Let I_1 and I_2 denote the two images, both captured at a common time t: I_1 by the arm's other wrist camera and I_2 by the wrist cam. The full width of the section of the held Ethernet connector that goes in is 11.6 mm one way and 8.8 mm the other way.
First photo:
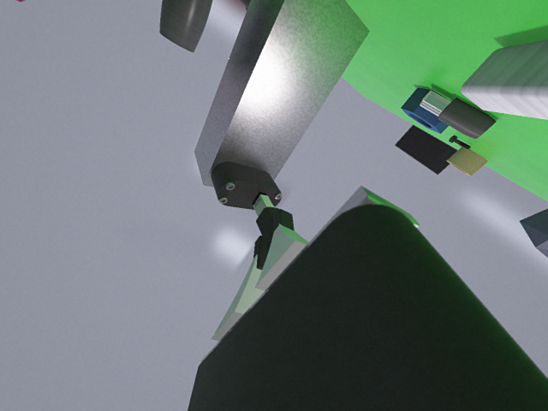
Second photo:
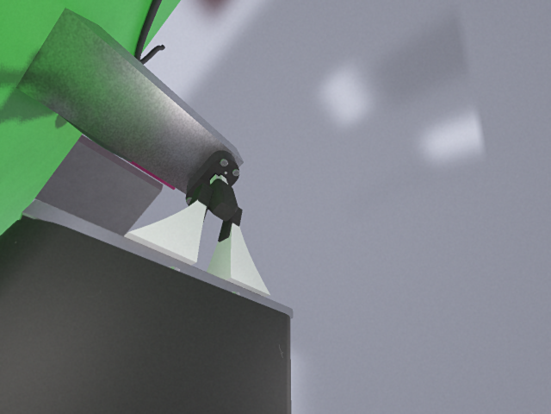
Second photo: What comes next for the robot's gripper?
It's lined up and straight, so push it straight in.
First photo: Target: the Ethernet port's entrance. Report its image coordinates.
(259, 198)
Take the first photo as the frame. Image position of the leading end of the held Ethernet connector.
(260, 200)
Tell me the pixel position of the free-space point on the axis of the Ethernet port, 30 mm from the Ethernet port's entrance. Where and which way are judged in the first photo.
(274, 229)
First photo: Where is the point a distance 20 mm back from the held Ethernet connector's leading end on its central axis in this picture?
(270, 220)
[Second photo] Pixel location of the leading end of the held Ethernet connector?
(218, 181)
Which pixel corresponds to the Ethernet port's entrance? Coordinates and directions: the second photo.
(218, 180)
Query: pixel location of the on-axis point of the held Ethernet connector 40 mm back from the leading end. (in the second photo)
(223, 207)
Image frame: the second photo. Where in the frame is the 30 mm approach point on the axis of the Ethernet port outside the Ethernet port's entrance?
(221, 198)
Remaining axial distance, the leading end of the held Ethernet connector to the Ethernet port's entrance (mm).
2 mm
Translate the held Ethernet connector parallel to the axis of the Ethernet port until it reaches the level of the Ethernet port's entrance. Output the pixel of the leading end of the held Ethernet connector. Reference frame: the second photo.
(218, 180)
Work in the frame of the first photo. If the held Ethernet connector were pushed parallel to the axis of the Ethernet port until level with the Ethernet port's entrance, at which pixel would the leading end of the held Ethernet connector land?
(259, 199)
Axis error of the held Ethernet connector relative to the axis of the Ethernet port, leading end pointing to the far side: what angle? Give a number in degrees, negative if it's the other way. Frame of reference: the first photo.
1
